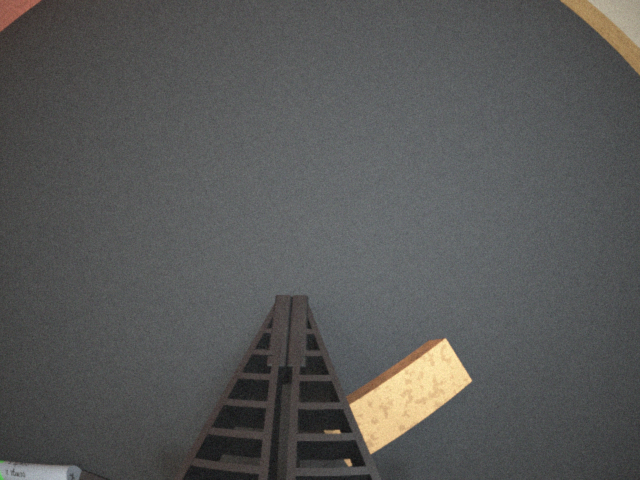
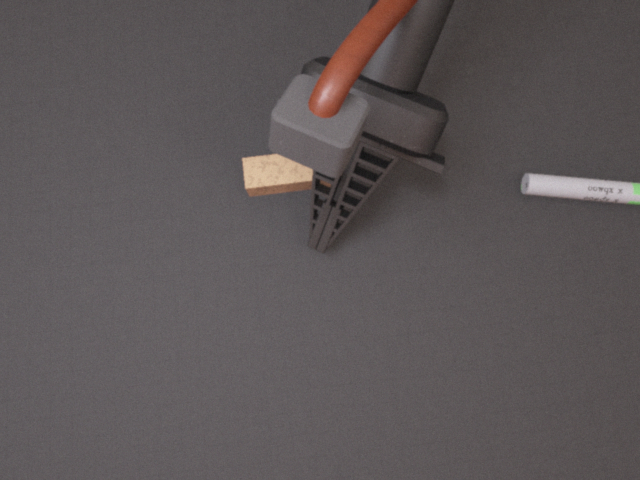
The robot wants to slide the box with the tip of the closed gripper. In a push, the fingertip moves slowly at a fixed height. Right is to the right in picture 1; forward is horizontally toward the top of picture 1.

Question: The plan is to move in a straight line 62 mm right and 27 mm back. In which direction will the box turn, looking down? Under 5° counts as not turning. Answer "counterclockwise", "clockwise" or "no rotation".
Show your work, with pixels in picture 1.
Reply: The push goes from (292, 305) to (433, 362).
In picture 1, it goes mostly right.
The center of mass is at (394, 400).
The push's line passes above the center of mass.
Pushing right, above the center of mass, turns it clockwise.
Answer: clockwise

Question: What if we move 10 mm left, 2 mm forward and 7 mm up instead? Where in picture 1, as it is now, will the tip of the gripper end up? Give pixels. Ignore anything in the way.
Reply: (267, 297)

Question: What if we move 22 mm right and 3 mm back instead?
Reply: (344, 312)
